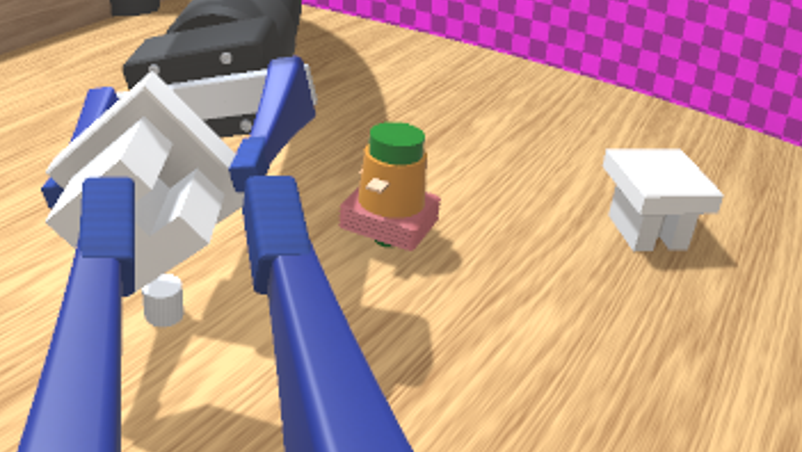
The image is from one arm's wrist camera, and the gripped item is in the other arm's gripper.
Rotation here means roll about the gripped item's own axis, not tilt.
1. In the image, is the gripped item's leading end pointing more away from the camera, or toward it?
Toward
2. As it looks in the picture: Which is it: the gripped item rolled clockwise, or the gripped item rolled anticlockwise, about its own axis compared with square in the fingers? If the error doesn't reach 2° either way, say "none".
Anticlockwise
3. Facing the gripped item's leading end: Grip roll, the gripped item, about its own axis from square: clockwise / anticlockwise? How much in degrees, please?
Anticlockwise, 28°
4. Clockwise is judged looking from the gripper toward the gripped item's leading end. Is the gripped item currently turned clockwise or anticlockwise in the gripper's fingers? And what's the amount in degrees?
Clockwise, 28°
